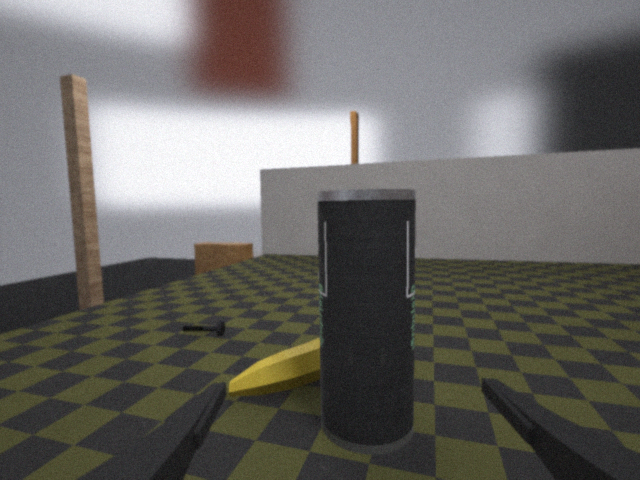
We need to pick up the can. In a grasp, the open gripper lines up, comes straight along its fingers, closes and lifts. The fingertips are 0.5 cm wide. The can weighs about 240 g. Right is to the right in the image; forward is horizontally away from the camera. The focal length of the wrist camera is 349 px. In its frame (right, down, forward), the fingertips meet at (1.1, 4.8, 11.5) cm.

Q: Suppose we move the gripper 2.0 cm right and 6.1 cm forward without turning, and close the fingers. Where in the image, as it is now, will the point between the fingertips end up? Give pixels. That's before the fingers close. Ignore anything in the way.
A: (382, 323)

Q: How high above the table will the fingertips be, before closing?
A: 6.7 cm

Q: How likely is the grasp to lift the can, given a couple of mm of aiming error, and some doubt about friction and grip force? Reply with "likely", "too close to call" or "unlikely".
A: unlikely

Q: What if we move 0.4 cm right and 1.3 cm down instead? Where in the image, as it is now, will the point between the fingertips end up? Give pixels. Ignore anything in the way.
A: (367, 423)

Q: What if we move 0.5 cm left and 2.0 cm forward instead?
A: (335, 359)

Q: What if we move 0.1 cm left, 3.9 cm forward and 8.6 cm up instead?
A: (339, 142)
